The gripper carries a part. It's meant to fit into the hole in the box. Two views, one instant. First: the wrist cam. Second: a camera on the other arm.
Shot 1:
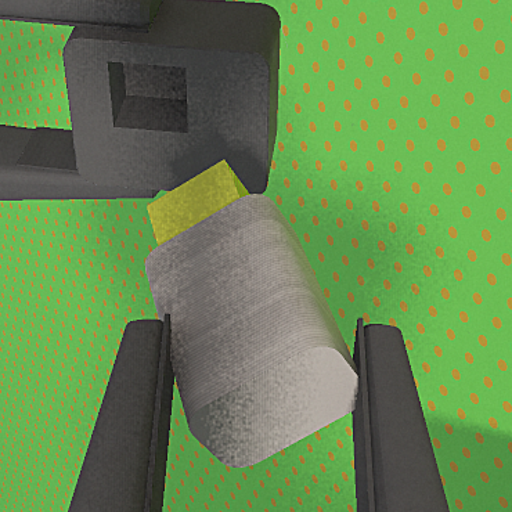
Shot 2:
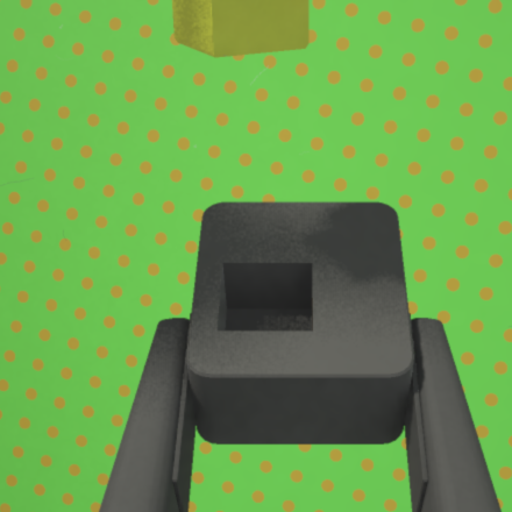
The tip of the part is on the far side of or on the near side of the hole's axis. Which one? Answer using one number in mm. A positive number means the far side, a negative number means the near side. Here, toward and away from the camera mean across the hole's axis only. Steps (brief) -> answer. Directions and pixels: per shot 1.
Shot 1: leading end at (206,208), hole at (148,98)
Shot 2: leading end at (240,45), hole at (266,295)
Let g be the gap along the axis, d the offset away from shot 1's camera, and s the offset to the right in shot 1
s ≈ 13.4 mm
In shot 1 it looks 11.8 mm out along the axis: 0.59 g + 0.81 d - 0.05 s = 11.8
In shot 2 it looks 31.7 mm out along the axis: 0.68 g - 0.24 d + 0.69 s = 31.7
Solving: g = 30.6 mm, d = -6.9 mm
Answer: -6.9

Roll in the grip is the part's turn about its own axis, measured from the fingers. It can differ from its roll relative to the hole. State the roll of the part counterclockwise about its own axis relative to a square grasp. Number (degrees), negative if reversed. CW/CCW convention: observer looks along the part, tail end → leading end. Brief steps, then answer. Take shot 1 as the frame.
Across its leading end, its midline runs from (170,230) to (242,187)
Square in the fingers, that would run from (164,215) to (247,202)
So it's rolled about 28° counterclockwise
Answer: 28

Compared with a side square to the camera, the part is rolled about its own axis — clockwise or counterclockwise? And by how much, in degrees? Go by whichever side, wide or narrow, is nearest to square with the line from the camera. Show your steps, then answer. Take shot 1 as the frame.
Across its leading end, its midline runs from (170,230) to (242,187)
Square to the camera, that would run from (166,223) to (246,194)
So it's rolled about 14° counterclockwise
Answer: 14 deg counterclockwise

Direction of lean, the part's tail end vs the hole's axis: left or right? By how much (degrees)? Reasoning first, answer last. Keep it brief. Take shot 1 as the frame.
Leading end at (206,208)
30 mm back along its center line: (261,360)
If it were straight, that would be at (167,365)
The difference has a component of 87.9 px right
At about 8.19 px/mm, that's 87.9 / 8.19 = 10.7 mm
Its tail end leans asin(10.7 / 30) = 21° that way, so its leading end points left
Answer: 21 deg right

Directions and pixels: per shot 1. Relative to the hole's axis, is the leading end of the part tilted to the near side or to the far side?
Far side

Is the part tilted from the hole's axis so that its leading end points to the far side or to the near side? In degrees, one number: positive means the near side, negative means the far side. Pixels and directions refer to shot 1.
-6

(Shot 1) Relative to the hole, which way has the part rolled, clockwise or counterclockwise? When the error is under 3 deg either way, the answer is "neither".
Counterclockwise
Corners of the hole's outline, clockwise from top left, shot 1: (107,61), (185,67), (188,133), (113,127)
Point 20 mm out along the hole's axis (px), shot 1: (122,170)
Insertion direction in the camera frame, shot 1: [0.13, -0.66, 0.74]
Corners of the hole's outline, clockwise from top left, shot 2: (222,263), (312,263), (313,331), (216,331)
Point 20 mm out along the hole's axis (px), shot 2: (261,186)
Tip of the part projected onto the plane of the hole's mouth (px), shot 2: (250,224)
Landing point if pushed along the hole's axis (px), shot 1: (235,90)

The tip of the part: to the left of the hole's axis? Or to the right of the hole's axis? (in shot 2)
Left

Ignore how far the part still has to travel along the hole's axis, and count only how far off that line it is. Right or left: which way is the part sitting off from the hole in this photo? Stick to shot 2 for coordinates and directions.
left
